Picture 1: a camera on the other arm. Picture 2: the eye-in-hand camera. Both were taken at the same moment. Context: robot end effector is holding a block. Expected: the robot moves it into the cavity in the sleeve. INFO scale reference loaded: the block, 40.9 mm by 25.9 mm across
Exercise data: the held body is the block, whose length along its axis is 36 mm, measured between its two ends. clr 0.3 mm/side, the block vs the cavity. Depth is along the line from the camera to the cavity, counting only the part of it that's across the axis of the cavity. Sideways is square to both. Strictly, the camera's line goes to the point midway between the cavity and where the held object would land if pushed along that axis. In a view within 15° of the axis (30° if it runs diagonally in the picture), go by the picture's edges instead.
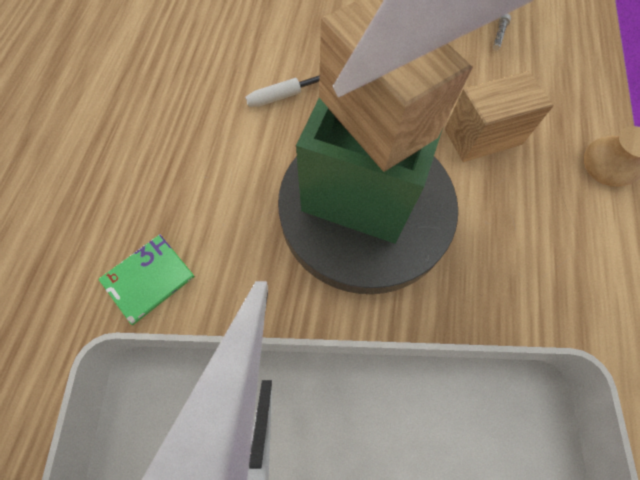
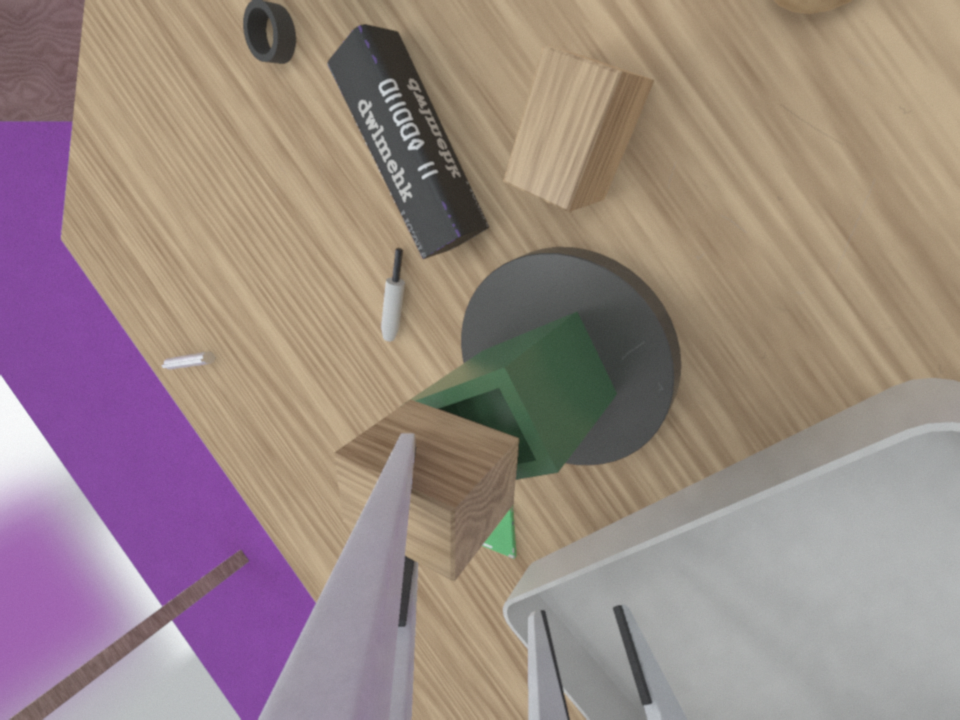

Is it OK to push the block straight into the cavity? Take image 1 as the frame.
Not yet. Turn the block 34° counterclockwise, as seen from its tail end. Move the block 0.9 mm away from the camera. Then slide it straight in.
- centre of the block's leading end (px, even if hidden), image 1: (376, 118)
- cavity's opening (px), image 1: (373, 128)
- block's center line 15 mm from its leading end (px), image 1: (383, 90)
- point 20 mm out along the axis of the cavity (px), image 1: (380, 92)
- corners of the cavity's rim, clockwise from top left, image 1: (336, 90), (431, 118), (414, 170), (313, 138)
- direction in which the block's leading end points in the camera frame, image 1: [-0.02, 0.36, 0.93]
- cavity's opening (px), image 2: (472, 436)
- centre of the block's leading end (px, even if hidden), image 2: (462, 449)
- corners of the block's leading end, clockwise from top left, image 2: (413, 401), (517, 438), (512, 500), (416, 458)
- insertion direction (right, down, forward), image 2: [0.53, -0.37, 0.76]
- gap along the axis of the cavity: 7.4 mm
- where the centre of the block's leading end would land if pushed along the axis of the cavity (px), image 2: (474, 438)
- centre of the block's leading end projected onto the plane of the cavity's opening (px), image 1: (374, 130)

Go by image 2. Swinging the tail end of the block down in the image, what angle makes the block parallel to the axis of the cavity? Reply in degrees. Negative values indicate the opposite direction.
-1
